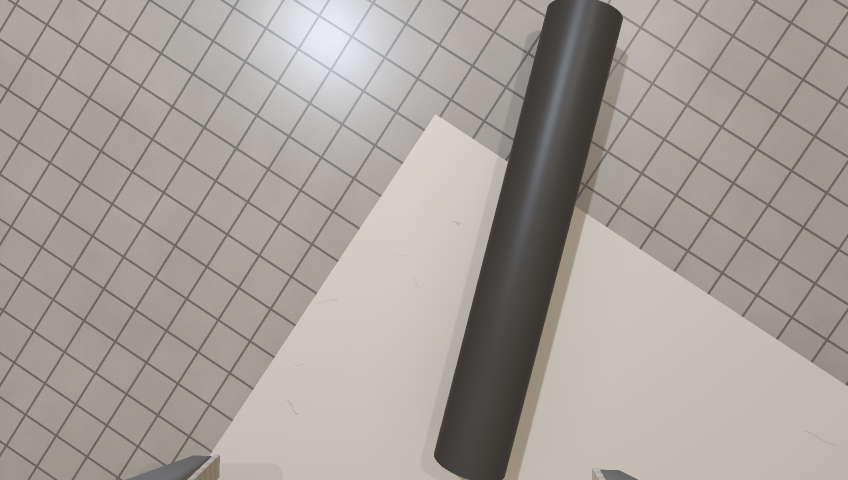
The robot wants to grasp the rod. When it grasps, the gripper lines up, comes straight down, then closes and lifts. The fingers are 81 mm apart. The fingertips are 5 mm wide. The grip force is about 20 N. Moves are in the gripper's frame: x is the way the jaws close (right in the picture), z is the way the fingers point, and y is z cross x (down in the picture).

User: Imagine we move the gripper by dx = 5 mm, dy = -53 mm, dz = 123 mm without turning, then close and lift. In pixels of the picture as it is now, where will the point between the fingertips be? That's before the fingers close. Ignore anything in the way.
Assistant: (440, 230)

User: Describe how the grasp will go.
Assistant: A finger hits the rod on the way in.
